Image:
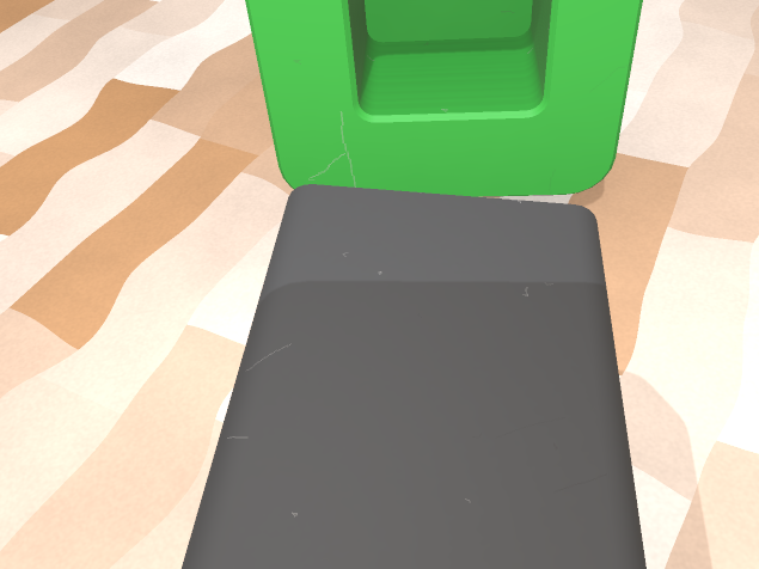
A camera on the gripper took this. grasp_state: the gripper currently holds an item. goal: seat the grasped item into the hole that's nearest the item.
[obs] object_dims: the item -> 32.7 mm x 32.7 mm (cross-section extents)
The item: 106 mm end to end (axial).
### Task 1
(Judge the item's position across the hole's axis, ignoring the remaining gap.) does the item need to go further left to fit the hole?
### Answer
no
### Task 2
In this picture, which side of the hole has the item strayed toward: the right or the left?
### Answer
It has strayed toward the left.
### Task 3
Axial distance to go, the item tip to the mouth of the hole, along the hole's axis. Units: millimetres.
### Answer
58.7 mm
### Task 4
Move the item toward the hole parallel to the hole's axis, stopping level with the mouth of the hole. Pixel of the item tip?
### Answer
[432, 49]
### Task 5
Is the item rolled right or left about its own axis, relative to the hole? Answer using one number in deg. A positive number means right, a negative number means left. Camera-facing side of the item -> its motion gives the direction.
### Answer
5
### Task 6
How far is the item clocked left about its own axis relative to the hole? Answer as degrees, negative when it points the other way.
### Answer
-5
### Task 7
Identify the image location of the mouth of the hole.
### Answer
[449, 31]
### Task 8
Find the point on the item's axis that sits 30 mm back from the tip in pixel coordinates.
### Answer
[414, 539]
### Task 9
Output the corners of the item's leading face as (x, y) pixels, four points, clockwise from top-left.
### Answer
[285, 182], [602, 206], [548, 400], [301, 377]
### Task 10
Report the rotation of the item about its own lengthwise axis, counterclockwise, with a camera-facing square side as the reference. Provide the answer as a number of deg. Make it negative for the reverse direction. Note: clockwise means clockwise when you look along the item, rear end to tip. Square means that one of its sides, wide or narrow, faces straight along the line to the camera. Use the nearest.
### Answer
-1
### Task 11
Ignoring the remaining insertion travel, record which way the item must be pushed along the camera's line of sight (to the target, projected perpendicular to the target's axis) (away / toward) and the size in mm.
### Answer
Toward, 3.2 mm
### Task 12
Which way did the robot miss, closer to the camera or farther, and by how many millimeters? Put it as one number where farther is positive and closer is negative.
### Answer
+3.2 mm
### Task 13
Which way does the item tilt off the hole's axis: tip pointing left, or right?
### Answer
right
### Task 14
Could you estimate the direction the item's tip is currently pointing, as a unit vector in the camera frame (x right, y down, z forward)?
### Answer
[0.10, -0.70, 0.70]
